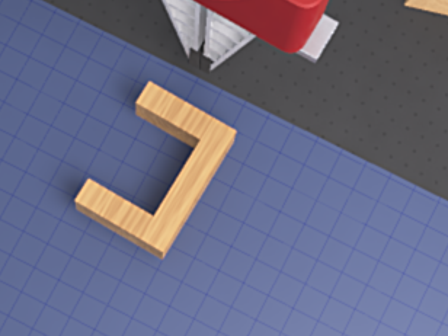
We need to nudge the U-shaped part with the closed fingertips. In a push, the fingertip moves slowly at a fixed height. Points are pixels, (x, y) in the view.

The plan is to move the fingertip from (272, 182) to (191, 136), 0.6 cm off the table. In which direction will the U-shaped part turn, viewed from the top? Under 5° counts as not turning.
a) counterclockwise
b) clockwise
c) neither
a
